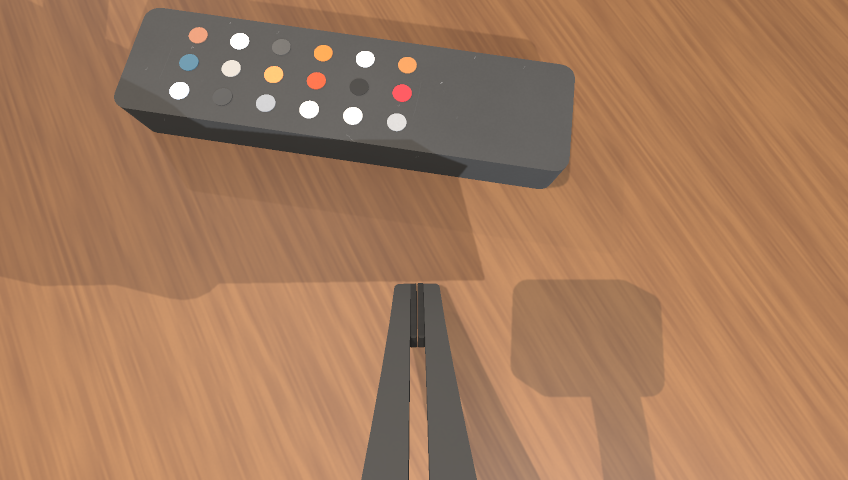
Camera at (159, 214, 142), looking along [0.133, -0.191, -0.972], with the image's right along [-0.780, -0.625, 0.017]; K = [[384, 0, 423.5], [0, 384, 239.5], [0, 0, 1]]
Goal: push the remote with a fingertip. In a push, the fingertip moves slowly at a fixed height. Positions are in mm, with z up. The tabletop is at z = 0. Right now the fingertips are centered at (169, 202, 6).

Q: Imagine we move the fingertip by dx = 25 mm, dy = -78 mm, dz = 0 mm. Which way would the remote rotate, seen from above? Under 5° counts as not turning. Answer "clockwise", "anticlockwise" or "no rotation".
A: anticlockwise

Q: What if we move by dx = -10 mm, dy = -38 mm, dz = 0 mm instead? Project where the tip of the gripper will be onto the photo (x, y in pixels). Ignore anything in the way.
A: (501, 225)
